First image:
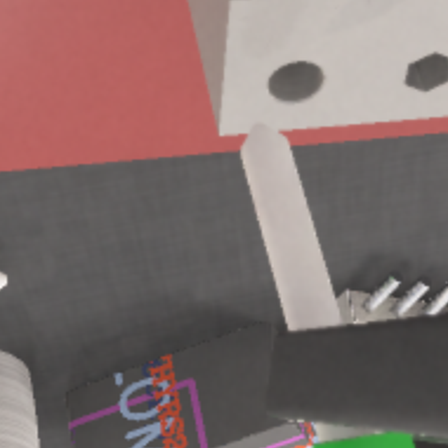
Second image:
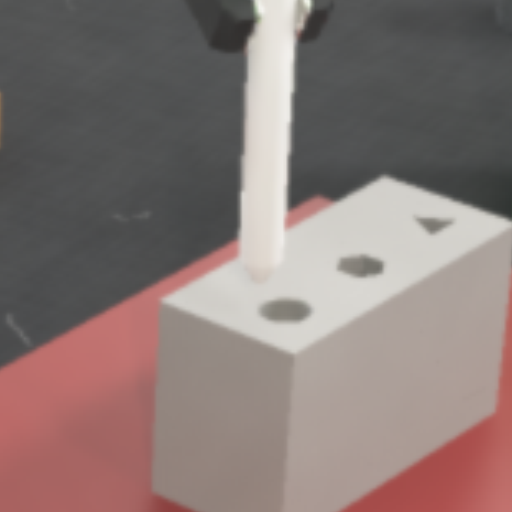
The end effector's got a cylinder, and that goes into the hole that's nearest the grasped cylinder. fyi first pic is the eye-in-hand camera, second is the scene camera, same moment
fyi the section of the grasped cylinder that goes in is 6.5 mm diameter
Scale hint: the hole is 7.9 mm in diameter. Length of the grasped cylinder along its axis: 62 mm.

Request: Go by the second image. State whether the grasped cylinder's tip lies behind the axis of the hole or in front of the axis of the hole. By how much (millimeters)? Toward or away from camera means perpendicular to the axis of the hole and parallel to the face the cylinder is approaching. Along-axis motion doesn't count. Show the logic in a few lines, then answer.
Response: The second image: tip at (259, 281), hole at (284, 309)
The first image: tip at (258, 127), hole at (296, 83)
Let g be the gap along the axis, d the offset away from the second image's camera, and s the offset to the right in the second image
s ≈ -4.1 mm
In the second image it looks 4.1 mm out along the axis: 0.88 g + 0.47 d = 4.1
In the first image it looks -6.4 mm across the axis (right is positive): 0.94 d + 0.34 s = -6.4
Solving: g = 7.5 mm, d = -5.3 mm
Answer: 5.3 mm in front
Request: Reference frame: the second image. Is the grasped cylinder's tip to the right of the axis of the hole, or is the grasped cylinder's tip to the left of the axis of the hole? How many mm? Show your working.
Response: Tip at (259, 281), hole at (284, 309)
Gap along the axis ≈ 7.4 mm
Pushed straight in, it lands at (256, 325)
Its miss has a component of 26.8 px to the left
Scale that way ≈ 6.6 px/mm
Offset = 26.8 / 6.6 = 4.1 mm
Answer: 4.1 mm left
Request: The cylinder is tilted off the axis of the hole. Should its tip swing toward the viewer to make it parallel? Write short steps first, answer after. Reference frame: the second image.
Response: Tip at (259, 281)
30 mm back along its center line: (268, 94)
If it were straight, that would be at (271, 96)
The difference has a component of 2.8 px away from the viewer
At about 2.87 px/mm, that's 2.8 / 2.87 = 1.0 mm
Its back end leans asin(1.0 / 30) = 2° that way, so its tip points toward the viewer
Answer: no
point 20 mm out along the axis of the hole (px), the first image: (327, 196)
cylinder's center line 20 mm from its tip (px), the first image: (291, 242)
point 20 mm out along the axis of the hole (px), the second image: (292, 190)
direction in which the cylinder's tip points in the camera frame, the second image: [0.05, 0.83, 0.56]
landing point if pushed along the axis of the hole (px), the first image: (248, 86)
